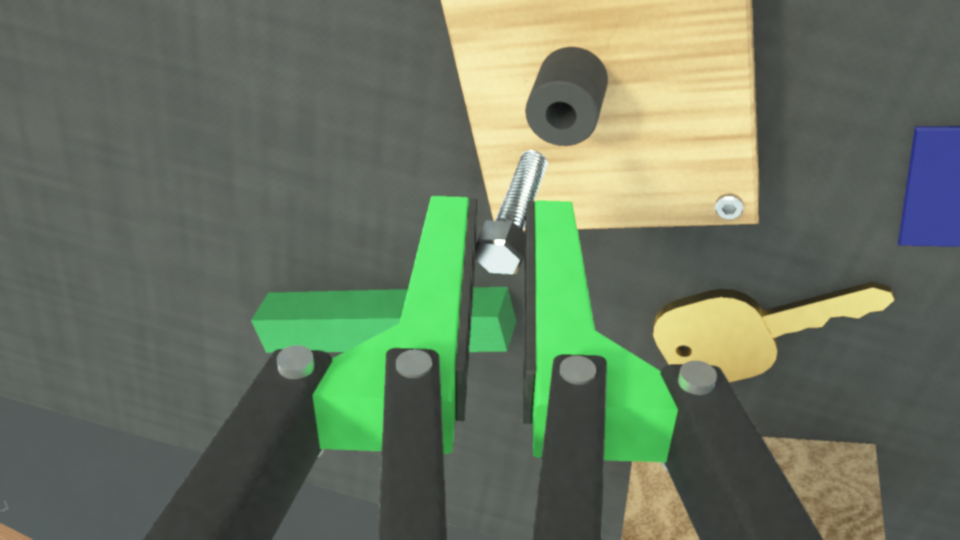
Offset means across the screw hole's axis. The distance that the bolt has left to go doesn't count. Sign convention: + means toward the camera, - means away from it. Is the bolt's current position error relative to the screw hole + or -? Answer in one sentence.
The error is -.
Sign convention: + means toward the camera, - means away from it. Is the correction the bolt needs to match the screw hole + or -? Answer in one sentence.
The correction is +.
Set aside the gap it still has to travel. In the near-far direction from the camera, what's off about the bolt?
It's too far from the camera.
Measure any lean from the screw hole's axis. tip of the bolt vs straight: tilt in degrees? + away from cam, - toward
-11°
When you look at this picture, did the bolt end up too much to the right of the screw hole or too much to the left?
left
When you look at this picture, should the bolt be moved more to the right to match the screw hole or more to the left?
right
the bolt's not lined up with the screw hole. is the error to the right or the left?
to the left
